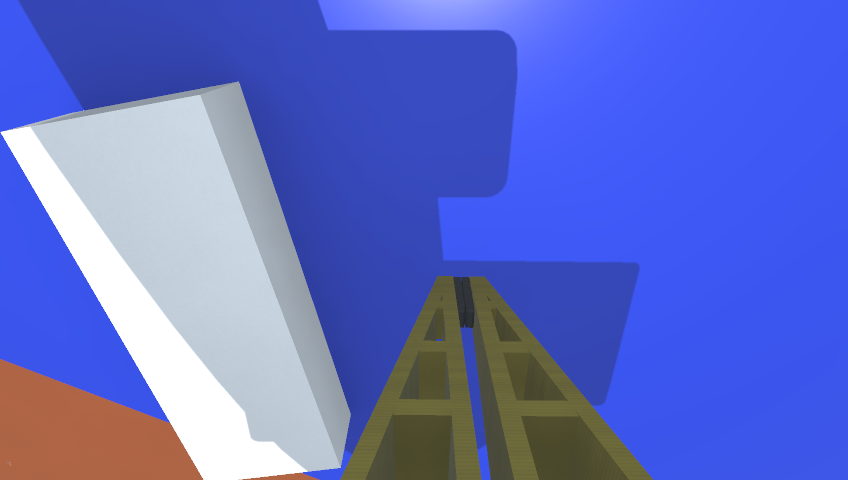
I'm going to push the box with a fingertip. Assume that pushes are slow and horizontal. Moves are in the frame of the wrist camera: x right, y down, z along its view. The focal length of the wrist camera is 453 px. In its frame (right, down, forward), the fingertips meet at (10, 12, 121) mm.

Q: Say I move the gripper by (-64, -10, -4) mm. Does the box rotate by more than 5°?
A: Yes.
